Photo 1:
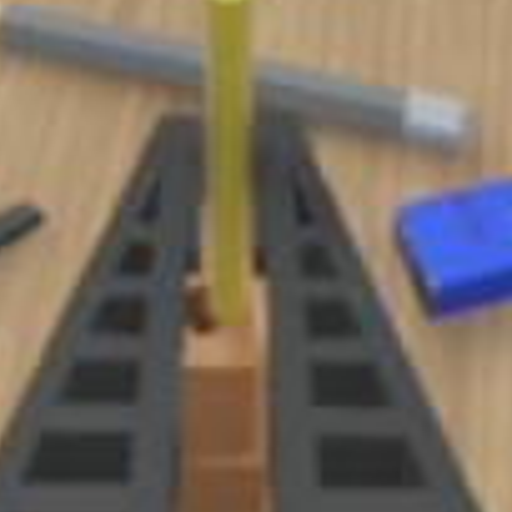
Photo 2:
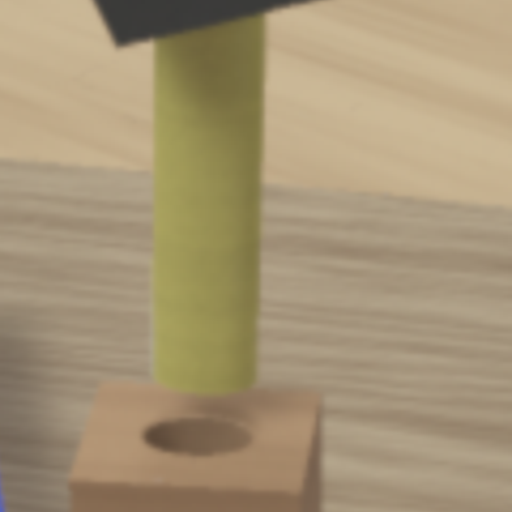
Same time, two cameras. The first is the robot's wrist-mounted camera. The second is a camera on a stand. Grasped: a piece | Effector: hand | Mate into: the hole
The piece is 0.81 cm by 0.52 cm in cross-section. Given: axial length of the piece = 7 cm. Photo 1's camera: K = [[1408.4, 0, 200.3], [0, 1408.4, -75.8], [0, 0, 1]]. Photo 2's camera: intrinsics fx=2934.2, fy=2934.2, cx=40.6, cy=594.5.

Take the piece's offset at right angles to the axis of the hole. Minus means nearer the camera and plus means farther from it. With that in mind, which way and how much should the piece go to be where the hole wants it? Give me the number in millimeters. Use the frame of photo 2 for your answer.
-3.0 mm
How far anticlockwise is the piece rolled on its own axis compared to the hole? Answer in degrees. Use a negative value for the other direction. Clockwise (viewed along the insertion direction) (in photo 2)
0
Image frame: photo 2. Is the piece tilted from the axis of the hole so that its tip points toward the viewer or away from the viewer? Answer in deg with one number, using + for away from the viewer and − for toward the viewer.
0
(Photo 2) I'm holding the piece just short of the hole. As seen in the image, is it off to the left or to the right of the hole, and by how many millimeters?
To the right, 0.7 mm
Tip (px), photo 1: (225, 298)
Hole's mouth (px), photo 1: (204, 308)
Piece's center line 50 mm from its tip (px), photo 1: (227, 84)
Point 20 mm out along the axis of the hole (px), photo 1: (202, 231)
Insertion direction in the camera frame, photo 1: [0.01, 0.70, 0.71]
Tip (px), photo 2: (204, 376)
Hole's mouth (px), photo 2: (197, 435)
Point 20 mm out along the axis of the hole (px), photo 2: (191, 198)
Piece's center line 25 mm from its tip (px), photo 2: (209, 73)
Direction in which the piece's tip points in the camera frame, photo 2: [0.02, 0.82, 0.57]
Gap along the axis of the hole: 3.4 mm
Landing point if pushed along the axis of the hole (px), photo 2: (205, 414)
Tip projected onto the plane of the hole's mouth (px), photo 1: (225, 310)
